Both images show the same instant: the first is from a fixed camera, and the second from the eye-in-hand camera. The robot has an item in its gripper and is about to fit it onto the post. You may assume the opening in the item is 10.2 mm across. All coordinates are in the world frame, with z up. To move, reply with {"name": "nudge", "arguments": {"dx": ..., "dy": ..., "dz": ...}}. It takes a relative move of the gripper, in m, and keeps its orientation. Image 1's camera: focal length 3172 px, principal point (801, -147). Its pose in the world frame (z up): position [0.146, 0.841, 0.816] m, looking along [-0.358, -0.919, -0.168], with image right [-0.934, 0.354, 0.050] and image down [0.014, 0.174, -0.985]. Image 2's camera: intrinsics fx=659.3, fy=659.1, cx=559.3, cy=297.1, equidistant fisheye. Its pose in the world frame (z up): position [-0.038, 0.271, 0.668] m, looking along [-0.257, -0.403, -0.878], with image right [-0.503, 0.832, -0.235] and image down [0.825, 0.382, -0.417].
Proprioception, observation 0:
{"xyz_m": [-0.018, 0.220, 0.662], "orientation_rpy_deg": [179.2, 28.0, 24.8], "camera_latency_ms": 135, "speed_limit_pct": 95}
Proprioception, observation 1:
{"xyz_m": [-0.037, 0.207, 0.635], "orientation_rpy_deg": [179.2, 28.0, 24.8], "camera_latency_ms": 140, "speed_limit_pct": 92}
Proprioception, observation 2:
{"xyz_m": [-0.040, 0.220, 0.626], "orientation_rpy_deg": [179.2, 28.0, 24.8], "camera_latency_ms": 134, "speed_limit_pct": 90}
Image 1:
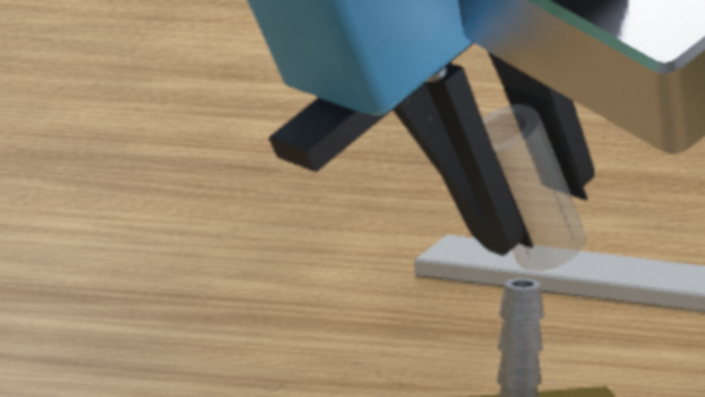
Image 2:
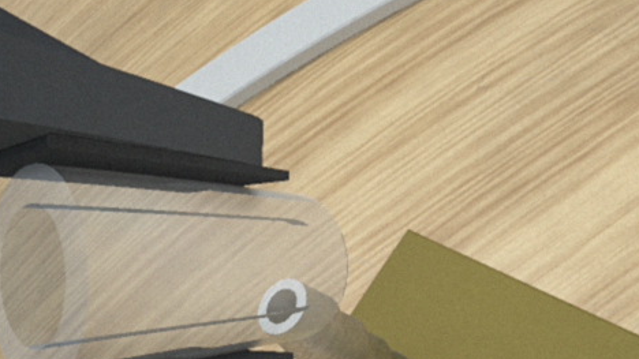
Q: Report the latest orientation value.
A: [179.2, 28.0, 24.8]
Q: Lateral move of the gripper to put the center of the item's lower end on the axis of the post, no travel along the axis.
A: {"name": "nudge", "arguments": {"dx": 0.004, "dy": -0.008, "dz": 0.000}}
